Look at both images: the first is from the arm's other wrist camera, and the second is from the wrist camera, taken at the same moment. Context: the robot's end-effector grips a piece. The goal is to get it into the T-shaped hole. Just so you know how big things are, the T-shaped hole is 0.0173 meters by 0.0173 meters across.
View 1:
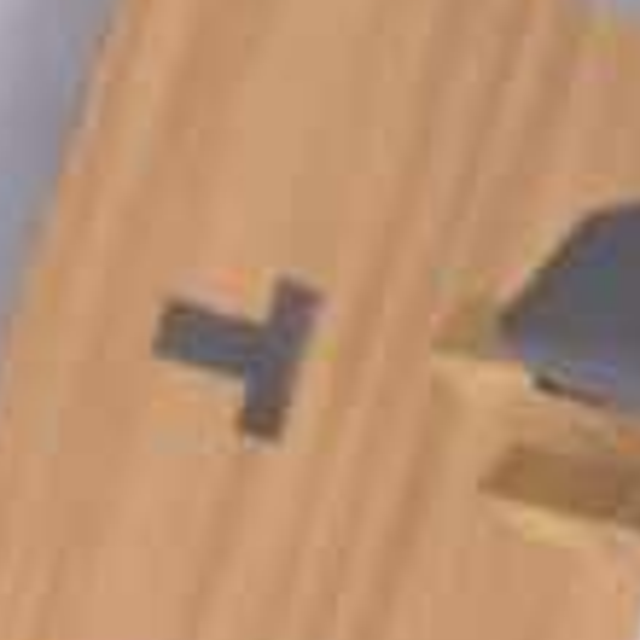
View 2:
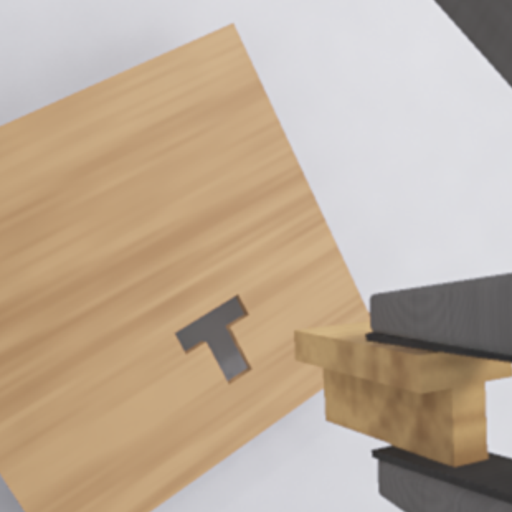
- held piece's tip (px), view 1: (507, 389)
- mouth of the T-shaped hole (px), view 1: (232, 345)
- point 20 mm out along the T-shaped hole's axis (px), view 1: (317, 359)
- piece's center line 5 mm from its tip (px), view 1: (540, 394)
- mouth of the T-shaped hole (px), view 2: (224, 345)
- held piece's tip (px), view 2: (338, 371)
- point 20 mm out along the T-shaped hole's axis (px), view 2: (261, 355)
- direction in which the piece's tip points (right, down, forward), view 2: [-0.56, -0.05, 0.83]
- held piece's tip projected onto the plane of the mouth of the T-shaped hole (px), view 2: (221, 340)
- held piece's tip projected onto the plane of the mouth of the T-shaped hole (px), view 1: (243, 348)
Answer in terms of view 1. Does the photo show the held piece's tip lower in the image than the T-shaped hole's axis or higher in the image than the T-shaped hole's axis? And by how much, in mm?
0 mm
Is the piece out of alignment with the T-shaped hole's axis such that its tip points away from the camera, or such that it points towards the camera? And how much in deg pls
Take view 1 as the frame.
0.0 degrees
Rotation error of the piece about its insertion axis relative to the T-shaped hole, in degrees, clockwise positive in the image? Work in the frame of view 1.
+25.3
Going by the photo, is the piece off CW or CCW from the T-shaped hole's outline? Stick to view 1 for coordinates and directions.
It's off 25.3° CW.
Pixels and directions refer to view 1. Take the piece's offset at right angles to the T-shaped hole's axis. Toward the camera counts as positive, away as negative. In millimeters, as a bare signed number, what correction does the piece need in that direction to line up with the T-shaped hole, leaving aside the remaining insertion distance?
1
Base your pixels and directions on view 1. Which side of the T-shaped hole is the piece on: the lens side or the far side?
the far side
